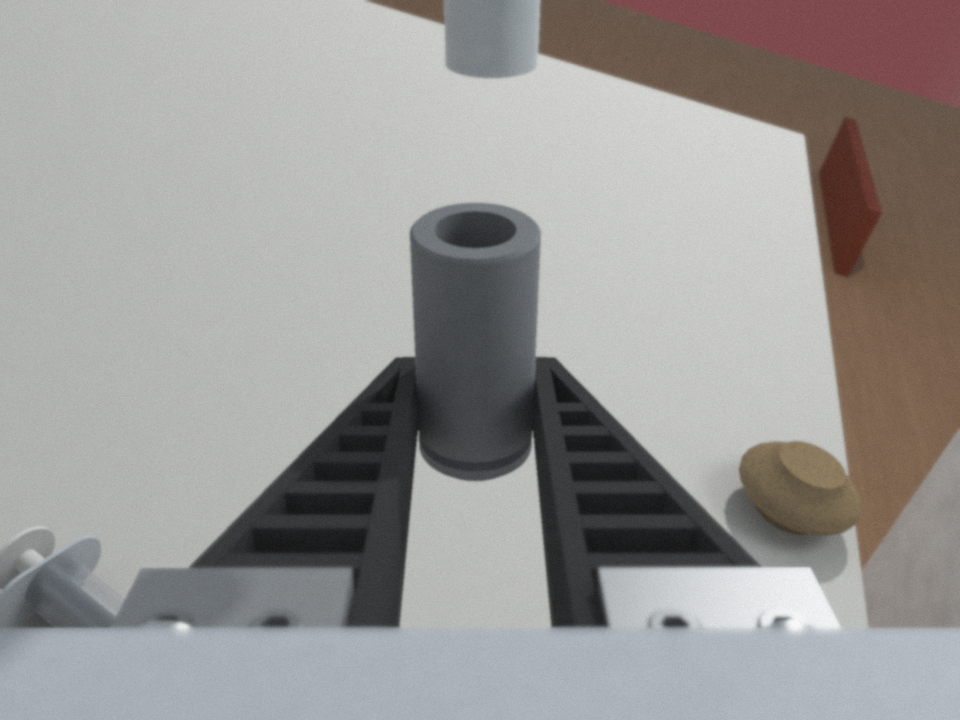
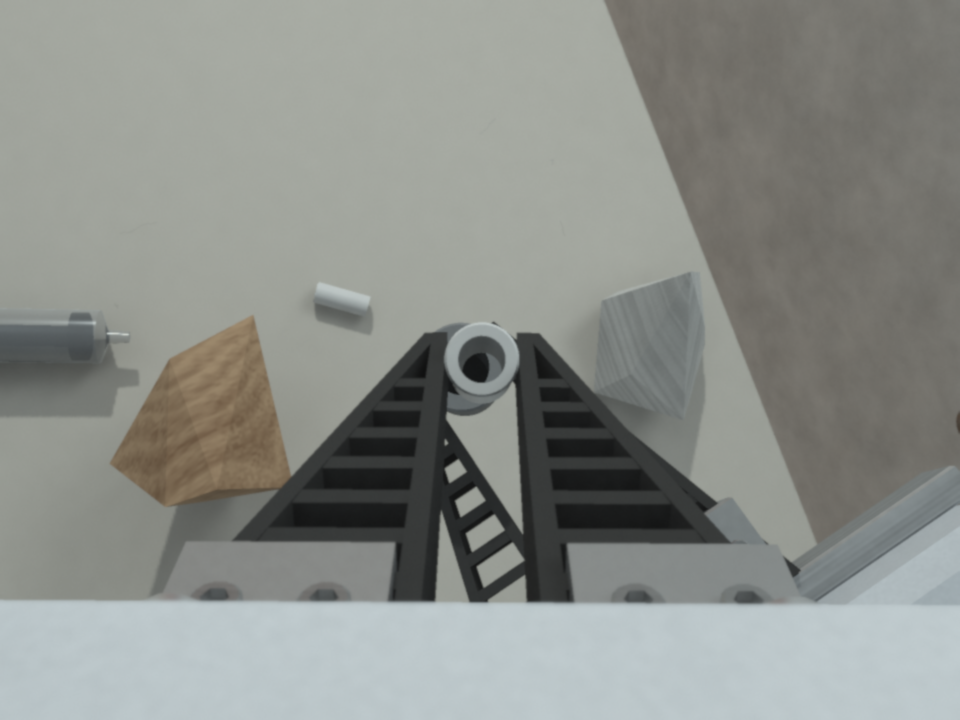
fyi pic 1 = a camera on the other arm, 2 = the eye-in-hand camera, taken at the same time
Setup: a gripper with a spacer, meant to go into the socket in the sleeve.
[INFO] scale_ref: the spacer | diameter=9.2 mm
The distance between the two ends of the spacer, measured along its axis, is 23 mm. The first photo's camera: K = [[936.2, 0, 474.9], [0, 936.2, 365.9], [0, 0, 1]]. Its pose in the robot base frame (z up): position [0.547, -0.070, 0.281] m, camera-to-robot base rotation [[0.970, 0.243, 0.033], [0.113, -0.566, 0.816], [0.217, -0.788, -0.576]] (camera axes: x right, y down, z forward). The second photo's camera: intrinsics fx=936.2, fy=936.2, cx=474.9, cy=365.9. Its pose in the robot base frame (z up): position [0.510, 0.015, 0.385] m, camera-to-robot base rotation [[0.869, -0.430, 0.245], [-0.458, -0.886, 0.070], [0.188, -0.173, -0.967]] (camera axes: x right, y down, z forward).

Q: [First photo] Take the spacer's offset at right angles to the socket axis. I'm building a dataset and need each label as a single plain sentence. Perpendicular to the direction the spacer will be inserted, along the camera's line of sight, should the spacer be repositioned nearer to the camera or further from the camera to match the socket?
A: It should be repositioned further from the camera.

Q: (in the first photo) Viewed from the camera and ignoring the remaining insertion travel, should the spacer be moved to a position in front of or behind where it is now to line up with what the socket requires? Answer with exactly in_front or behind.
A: behind

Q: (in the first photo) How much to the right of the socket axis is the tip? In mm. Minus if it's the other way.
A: 2

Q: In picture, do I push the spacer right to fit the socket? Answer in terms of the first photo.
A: No

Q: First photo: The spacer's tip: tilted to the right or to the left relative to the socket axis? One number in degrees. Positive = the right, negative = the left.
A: 0

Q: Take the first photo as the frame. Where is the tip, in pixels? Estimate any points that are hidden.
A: (491, 63)

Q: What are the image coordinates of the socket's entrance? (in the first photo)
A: (475, 229)

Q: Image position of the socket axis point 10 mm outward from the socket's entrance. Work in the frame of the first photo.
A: (475, 146)

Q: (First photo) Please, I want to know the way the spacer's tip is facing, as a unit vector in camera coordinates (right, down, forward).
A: [0.00, 0.82, 0.57]

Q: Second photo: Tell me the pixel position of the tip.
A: (481, 372)

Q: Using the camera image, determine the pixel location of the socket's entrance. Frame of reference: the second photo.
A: (461, 367)

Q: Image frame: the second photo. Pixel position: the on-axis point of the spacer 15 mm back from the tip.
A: (481, 364)

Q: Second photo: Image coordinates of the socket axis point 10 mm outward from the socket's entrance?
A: (460, 362)

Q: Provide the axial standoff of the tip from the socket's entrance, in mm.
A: 20

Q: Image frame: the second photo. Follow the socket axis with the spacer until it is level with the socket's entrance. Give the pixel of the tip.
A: (481, 380)

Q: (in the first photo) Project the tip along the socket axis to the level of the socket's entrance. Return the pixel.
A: (489, 244)
